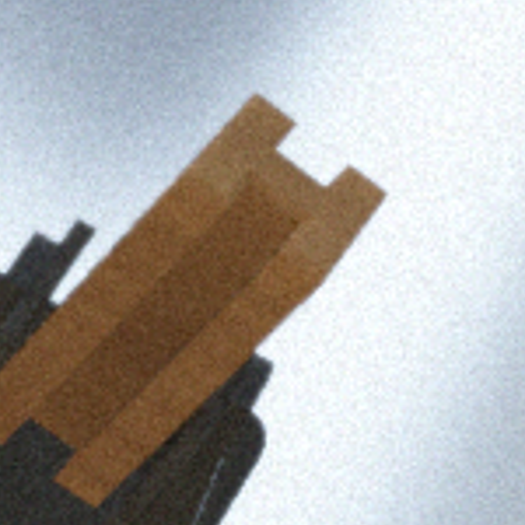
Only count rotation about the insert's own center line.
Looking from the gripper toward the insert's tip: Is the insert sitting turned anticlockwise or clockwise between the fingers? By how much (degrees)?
Anticlockwise, 5 degrees

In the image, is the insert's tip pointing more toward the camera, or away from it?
Toward
